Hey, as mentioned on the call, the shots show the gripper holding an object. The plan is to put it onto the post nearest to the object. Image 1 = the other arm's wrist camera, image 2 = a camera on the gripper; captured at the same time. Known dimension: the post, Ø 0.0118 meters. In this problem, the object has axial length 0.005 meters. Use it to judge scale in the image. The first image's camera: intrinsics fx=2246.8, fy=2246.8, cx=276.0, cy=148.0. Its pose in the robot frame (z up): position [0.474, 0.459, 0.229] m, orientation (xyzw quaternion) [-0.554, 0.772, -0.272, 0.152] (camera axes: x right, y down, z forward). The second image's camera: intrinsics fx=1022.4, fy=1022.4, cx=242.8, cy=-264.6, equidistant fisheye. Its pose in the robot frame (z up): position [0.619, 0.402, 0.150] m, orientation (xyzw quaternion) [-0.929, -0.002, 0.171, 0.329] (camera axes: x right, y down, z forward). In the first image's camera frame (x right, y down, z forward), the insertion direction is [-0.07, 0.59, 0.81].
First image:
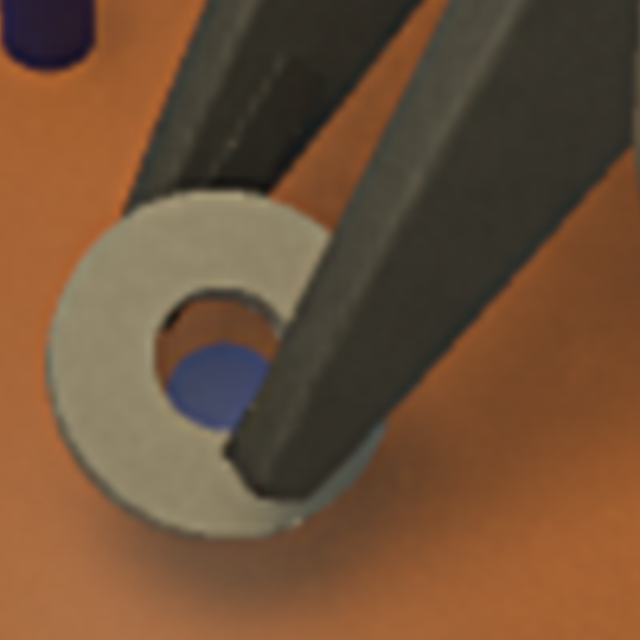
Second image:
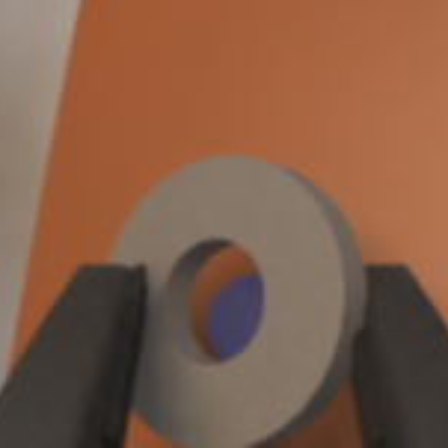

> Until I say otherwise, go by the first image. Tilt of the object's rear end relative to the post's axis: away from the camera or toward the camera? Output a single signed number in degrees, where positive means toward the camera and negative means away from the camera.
16

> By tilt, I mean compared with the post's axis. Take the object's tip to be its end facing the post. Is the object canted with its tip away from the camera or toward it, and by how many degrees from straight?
Tip away from the camera, 16°

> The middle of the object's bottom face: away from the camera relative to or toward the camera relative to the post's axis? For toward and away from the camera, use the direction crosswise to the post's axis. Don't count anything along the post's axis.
toward

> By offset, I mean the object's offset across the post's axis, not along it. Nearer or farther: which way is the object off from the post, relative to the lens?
Nearer

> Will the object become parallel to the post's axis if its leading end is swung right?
yes

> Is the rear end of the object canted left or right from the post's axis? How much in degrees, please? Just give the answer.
11 degrees right
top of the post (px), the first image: [224, 393]
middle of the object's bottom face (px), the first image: [216, 370]
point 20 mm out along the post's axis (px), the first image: [234, 286]
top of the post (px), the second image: [254, 321]
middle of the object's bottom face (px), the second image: [237, 305]
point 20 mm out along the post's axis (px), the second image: [192, 298]
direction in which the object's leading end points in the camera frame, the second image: [0.61, 0.49, 0.62]
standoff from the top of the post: 6 mm
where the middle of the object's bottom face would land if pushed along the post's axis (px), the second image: [253, 311]
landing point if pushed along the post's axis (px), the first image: [213, 398]
